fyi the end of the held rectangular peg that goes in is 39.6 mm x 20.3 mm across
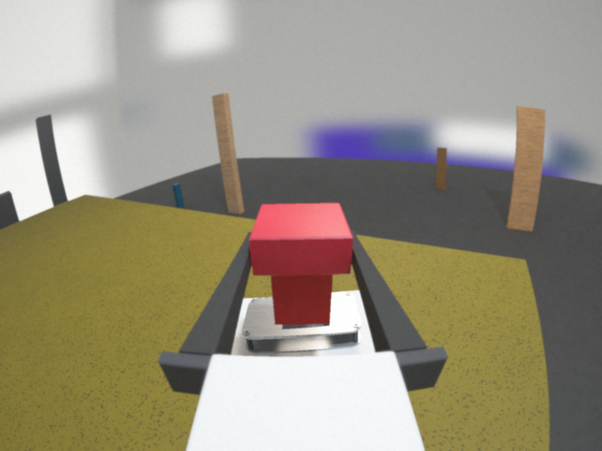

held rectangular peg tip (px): [302, 316]
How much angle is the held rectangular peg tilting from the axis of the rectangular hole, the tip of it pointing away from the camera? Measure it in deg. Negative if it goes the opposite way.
+2
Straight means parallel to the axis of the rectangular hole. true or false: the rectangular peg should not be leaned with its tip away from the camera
true
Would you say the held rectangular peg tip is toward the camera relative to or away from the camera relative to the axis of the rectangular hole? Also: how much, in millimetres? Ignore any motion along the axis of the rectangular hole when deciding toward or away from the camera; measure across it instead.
toward, 26.1 mm
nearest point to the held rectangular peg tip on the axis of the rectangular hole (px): [303, 296]
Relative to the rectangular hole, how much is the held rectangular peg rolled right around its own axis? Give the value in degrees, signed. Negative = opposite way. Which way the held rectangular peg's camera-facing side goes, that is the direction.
0
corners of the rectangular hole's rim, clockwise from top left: [282, 313], [328, 310], [330, 326], [281, 329]
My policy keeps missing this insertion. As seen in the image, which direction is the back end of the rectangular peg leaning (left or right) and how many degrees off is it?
Right, 4 degrees
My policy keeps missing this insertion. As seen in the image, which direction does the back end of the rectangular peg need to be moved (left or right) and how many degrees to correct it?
Left, 4 degrees
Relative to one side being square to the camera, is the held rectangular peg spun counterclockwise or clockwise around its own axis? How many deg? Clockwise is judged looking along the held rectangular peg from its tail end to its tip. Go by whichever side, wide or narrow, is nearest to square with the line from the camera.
0°
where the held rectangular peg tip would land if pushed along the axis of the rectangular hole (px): [305, 340]
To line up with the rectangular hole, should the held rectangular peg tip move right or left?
right
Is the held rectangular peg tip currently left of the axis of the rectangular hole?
yes
